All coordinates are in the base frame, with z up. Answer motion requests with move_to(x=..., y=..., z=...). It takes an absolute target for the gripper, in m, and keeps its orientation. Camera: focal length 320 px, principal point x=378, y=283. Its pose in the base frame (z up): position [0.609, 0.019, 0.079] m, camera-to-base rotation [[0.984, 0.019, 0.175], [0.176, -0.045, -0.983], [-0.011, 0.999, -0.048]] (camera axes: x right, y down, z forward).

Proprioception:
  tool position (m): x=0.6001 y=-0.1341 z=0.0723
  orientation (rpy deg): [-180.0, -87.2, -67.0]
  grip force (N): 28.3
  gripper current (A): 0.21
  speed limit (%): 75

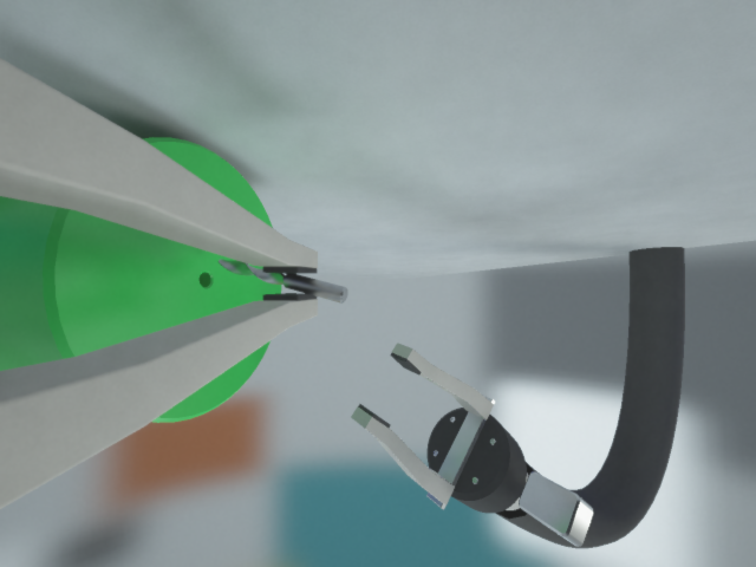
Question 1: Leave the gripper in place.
move_to(x=0.6001, y=-0.1341, z=0.0723)
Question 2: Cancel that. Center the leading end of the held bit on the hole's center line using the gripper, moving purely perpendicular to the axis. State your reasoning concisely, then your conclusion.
Now at x=0.6001 y=-0.1341 z=0.0723
Move by x=0.0003 y=-0.0007 z=0.0080
x: 0.6001 + 0.0003 = 0.6004
y: -0.1341 - 0.0007 = -0.1348
z: 0.0723 + 0.0080 = 0.0803
=> move_to(x=0.6004, y=-0.1348, z=0.0803)
